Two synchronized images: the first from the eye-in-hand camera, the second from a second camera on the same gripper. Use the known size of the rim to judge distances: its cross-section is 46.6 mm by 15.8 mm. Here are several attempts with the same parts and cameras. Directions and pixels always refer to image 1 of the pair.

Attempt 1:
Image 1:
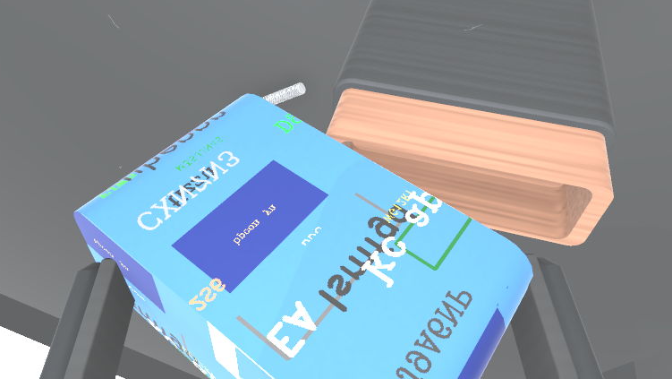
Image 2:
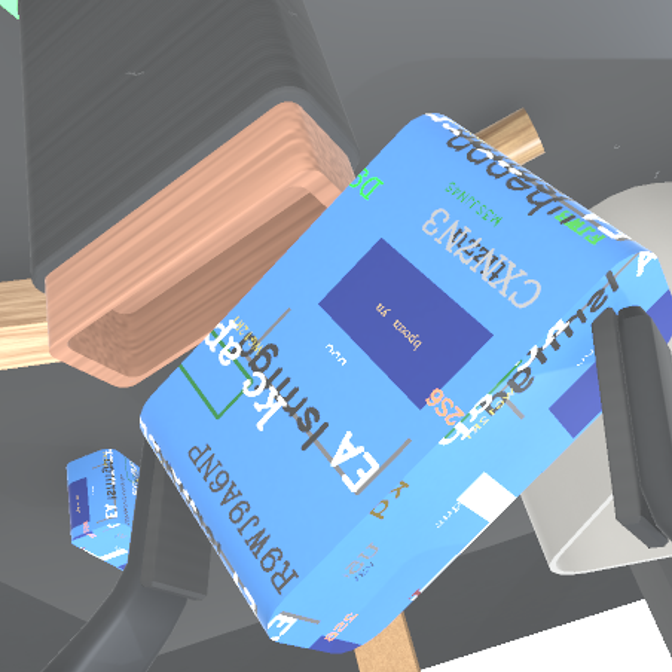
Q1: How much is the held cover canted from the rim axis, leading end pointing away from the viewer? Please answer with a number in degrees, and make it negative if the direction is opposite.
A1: 2

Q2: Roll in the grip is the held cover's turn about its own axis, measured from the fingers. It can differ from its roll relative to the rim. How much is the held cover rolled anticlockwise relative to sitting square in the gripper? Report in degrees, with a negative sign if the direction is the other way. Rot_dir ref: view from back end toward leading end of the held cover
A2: -5

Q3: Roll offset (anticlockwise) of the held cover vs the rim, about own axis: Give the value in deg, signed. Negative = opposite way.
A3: -3

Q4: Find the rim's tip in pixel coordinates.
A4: x=453, y=190

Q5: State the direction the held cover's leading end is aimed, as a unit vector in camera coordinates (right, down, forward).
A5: [0.61, -0.55, 0.57]

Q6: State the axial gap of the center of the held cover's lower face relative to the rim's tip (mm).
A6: 9.8

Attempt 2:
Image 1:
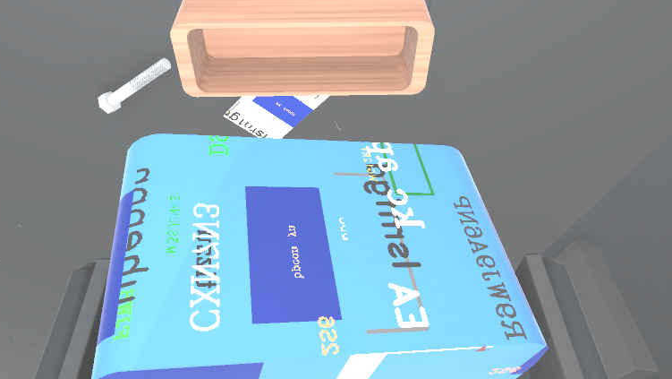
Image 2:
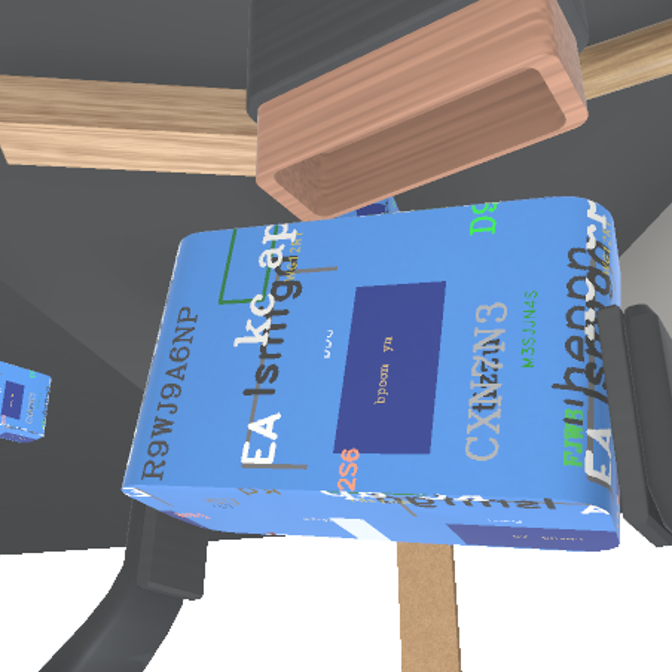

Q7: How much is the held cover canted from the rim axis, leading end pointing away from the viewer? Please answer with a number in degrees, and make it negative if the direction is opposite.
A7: -4

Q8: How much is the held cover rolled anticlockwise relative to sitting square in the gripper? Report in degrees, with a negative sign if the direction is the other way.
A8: -12

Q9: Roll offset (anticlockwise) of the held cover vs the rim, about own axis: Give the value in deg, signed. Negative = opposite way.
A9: -12

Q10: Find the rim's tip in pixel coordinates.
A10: x=303, y=61

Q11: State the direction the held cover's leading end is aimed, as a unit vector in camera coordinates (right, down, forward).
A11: [-0.13, -0.73, 0.67]

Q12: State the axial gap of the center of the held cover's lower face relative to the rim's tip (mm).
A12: 22.8

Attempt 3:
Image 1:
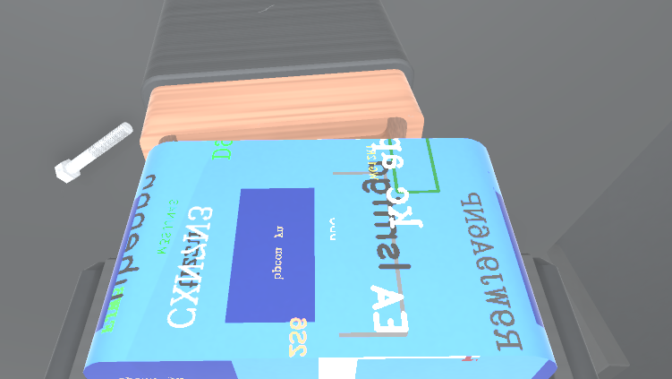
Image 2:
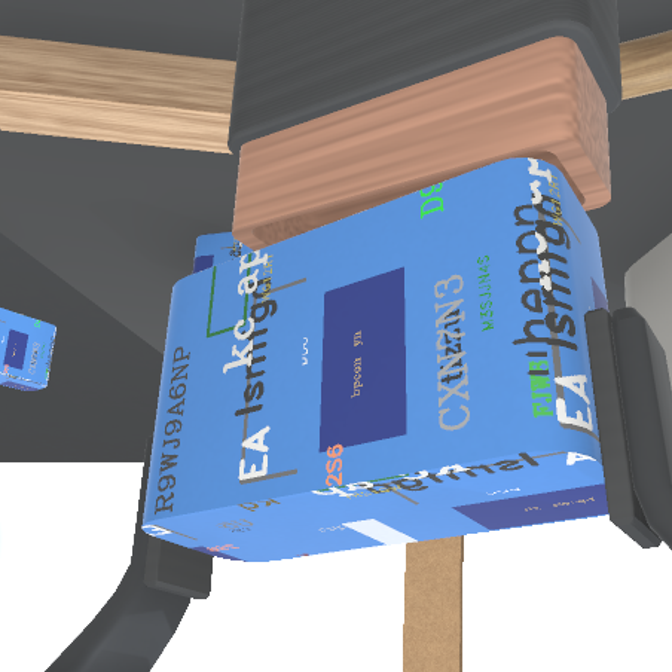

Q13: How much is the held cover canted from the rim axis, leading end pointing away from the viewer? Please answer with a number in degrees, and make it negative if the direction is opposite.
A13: -6

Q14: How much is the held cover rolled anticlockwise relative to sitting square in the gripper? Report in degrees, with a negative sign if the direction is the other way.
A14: 0

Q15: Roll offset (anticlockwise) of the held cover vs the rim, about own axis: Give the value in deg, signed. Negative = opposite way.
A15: 0

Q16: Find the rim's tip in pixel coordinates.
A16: x=286, y=157

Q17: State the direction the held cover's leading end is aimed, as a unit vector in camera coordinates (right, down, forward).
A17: [-0.01, -0.74, 0.67]

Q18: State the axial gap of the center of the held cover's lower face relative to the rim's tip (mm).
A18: 6.3

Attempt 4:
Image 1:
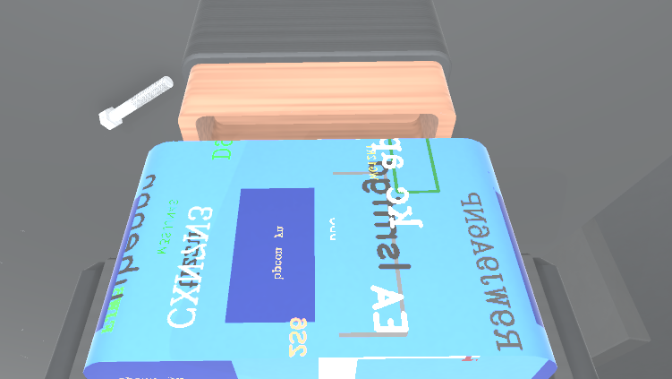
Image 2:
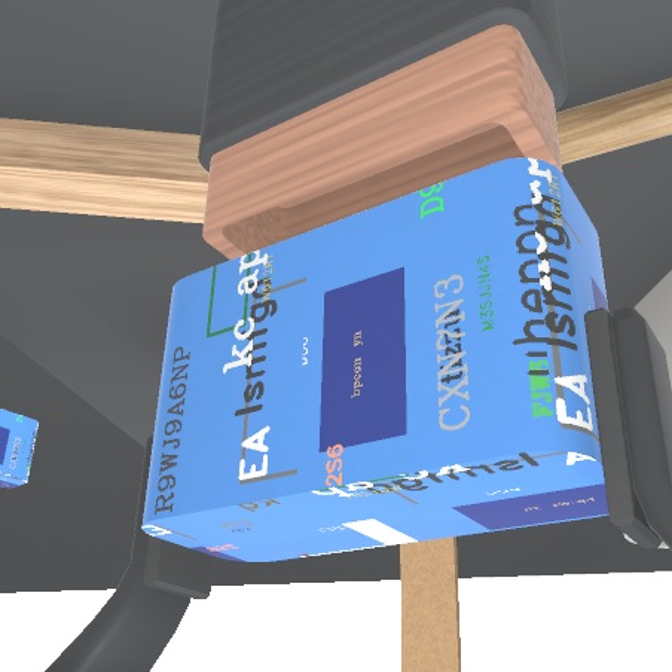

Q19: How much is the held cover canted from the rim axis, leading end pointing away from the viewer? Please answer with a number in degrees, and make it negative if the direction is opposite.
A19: 0

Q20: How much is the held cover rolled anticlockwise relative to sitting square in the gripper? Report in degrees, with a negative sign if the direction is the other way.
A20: 0

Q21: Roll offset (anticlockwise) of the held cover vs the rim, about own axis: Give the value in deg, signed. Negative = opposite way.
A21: 0

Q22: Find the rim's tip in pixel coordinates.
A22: x=317, y=143

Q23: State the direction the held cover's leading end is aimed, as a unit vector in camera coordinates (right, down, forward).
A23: [-0.01, -0.74, 0.67]

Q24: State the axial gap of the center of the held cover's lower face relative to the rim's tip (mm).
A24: 9.2
